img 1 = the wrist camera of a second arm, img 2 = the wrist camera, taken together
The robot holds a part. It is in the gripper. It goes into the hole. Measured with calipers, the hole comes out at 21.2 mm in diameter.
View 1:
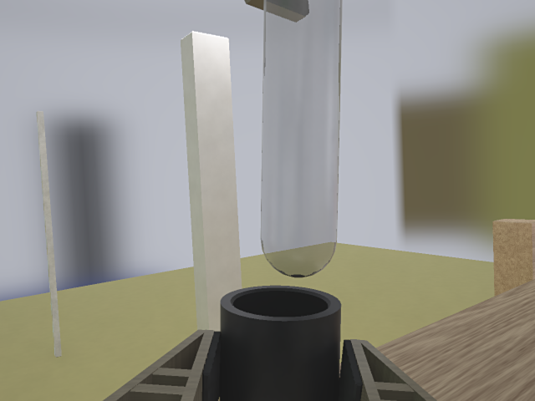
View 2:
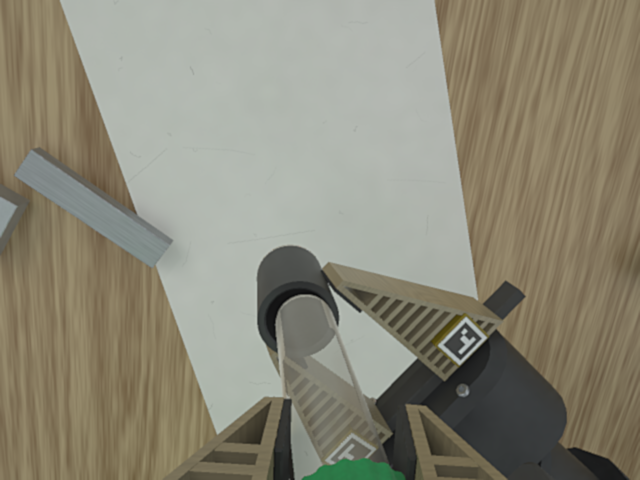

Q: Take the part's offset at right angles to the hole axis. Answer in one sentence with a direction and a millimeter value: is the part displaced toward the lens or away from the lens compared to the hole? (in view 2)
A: It is displaced 4.4 mm toward the lens.

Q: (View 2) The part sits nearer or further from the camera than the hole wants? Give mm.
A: Nearer, 4.4 mm.

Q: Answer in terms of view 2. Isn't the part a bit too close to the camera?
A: Yes

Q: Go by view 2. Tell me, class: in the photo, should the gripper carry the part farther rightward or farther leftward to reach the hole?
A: It should carry it farther leftward.

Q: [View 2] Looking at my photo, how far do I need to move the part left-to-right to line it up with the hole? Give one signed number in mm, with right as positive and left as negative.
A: -1.7 mm

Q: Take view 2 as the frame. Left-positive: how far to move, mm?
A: 1.7 mm
